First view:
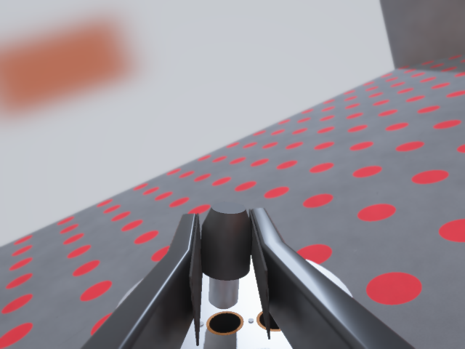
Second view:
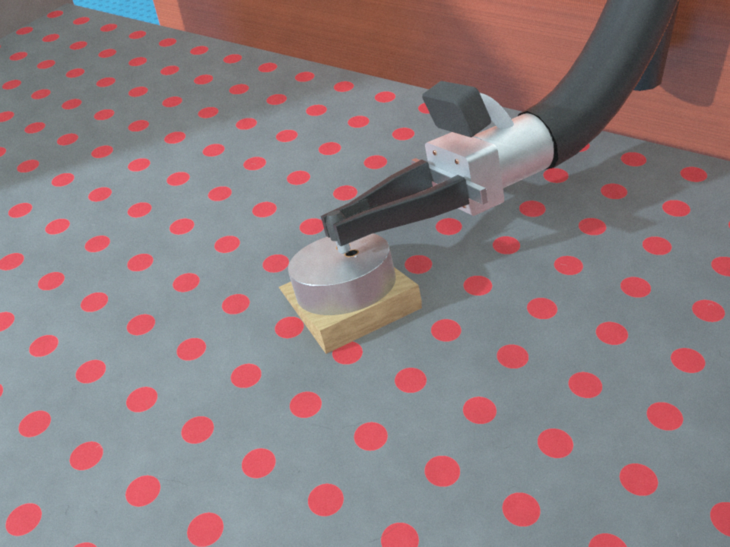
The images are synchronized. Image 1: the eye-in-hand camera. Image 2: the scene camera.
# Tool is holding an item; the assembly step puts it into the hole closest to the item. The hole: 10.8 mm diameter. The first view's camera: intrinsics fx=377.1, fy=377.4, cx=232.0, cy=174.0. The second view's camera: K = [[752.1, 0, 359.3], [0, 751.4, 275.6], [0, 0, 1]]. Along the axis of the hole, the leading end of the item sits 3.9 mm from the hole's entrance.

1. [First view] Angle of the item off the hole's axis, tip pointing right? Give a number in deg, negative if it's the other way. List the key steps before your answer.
Tip at (223, 303)
30 mm back along its center line: (227, 223)
If it were straight, that would be at (216, 223)
The difference has a component of 11.0 px right
At about 3.02 px/mm, that's 11.0 / 3.02 = 3.6 mm
Its tail end leans asin(3.6 / 30) = 7° that way, so its tip points left
=> -7

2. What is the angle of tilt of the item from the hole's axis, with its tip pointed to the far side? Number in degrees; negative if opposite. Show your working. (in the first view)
Tip at (223, 303)
30 mm back along its center line: (227, 223)
If it were straight, that would be at (216, 223)
The difference has a component of 0.4 px to the near side
At about 1.15 px/mm, that's 0.4 / 1.15 = 0.3 mm
Its tail end leans asin(0.3 / 30) = 1° that way, so its tip points to the far side
=> 1

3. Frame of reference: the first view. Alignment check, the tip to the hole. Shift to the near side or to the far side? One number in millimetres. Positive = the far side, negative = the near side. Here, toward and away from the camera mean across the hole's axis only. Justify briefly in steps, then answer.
The first view: tip at (223, 303), hole at (225, 322)
The second view: tip at (345, 251), hole at (351, 253)
Let g be the gap along the axis, d the offset away from the first view's camera, and s the offset to the right in the first view
s ≈ -0.1 mm
In the first view it looks 6.4 mm out along the axis: 0.81 g + 0.59 d = 6.4
In the second view it looks -5.0 mm across the axis (right is positive): -0.92 d - 0.39 s = -5.0
Solving: g = 3.9 mm, d = 5.5 mm
=> -5.5

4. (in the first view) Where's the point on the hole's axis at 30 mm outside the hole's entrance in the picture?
(218, 241)

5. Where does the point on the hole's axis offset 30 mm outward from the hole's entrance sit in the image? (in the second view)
(343, 222)

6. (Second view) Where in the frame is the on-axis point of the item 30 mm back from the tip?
(335, 219)

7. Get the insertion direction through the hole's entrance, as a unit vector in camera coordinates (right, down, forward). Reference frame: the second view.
[0.21, 0.84, 0.49]

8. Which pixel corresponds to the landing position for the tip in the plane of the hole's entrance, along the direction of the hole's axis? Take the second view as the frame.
(346, 255)

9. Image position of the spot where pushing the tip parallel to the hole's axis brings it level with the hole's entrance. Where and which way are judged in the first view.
(223, 312)

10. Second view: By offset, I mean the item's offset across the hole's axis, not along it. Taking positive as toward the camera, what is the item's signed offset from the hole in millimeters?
+2.3 mm

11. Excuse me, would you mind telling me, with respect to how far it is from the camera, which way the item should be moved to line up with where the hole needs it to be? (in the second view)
Farther from the camera

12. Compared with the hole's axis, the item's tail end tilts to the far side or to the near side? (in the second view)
Far side

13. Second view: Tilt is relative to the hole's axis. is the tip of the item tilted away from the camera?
no
